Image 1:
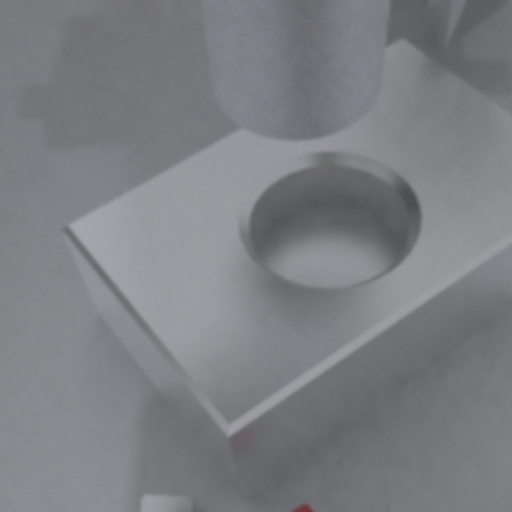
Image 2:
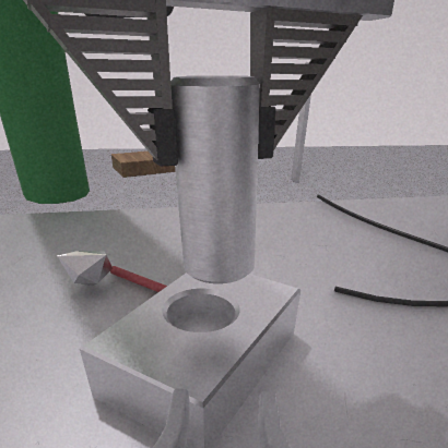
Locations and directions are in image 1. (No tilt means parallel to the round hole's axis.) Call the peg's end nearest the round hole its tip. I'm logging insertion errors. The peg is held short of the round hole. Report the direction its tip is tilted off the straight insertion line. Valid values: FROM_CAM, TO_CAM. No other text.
FROM_CAM
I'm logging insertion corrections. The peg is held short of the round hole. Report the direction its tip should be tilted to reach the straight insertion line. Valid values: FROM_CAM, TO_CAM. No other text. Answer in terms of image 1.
TO_CAM
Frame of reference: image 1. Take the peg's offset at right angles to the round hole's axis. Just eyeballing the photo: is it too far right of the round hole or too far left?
It's too far left.
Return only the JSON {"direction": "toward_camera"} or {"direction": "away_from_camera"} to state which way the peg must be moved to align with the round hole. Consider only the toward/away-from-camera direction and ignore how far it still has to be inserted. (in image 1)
{"direction": "toward_camera"}
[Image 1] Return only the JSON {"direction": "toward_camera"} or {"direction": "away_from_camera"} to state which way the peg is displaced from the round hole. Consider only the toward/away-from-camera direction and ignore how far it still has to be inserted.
{"direction": "away_from_camera"}
